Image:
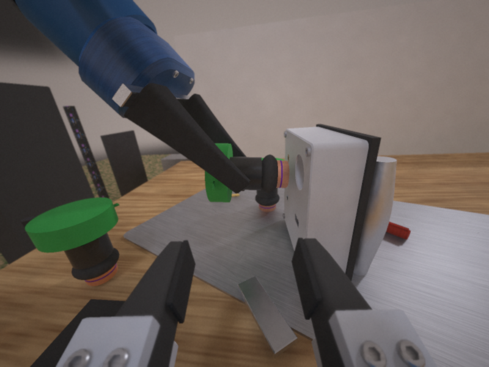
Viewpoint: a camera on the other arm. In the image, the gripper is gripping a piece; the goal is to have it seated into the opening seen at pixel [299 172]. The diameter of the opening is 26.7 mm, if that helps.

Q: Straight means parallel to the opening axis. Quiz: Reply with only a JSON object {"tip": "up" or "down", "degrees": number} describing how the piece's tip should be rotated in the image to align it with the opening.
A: {"tip": "up", "degrees": 4}

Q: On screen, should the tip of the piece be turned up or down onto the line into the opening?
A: up

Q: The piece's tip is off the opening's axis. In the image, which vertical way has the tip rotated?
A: Down

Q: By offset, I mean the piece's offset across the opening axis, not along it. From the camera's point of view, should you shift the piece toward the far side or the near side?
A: The near side

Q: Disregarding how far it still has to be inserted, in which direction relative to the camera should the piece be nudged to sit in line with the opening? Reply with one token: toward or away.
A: toward
